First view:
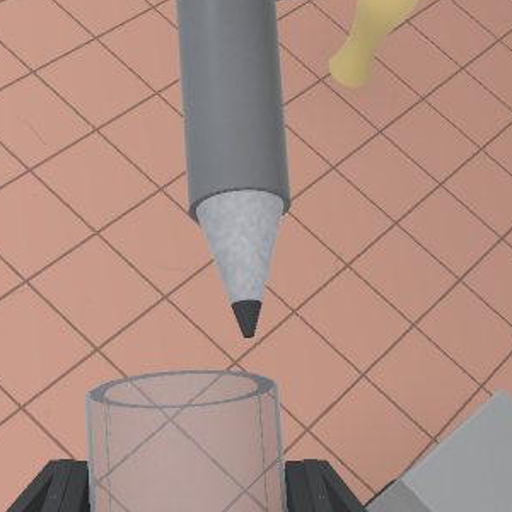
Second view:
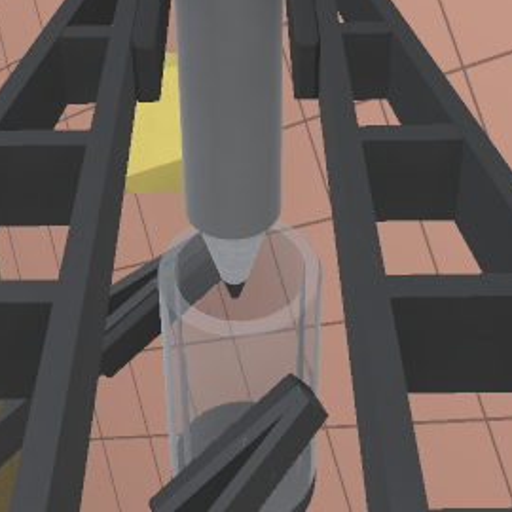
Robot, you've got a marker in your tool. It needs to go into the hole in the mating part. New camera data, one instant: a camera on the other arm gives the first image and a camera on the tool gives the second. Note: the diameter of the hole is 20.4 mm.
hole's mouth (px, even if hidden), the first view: [181, 391]
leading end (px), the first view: [248, 336]
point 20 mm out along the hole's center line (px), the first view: [172, 244]
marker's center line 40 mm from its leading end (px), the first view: [228, 39]
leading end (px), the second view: [234, 295]
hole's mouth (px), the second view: [239, 268]
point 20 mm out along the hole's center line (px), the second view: [238, 167]
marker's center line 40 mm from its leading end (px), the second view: [230, 62]
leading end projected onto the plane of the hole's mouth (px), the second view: [235, 322]
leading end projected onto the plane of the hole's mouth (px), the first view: [251, 378]

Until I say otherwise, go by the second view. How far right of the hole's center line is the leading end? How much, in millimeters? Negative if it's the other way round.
-1

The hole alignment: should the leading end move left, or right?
right

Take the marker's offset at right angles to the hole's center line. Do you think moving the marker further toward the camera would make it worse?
Yes

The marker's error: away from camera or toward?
Toward the camera.

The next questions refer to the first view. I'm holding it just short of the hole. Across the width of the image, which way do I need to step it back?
To the left.

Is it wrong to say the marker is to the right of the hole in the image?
No

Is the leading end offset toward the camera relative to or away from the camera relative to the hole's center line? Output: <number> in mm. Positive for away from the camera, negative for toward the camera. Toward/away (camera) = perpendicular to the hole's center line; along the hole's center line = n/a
-5
